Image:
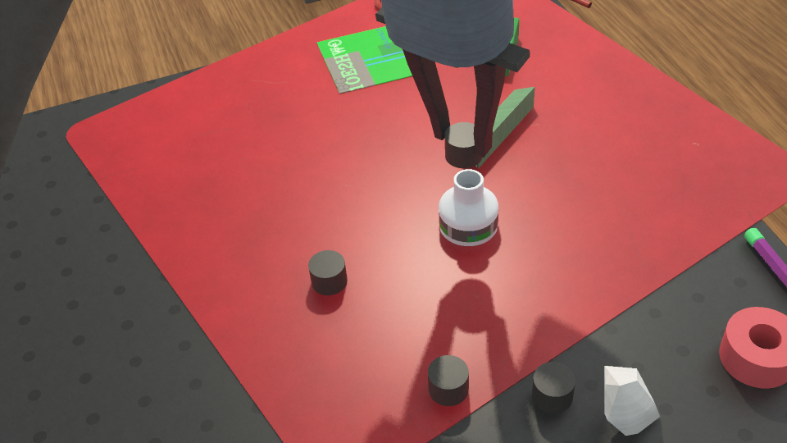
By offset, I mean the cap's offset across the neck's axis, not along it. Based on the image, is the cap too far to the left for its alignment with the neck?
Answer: Yes
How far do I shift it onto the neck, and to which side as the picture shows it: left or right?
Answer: 3.1 mm to the right
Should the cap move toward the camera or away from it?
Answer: away
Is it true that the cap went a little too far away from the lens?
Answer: No
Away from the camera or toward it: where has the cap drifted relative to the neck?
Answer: Toward it
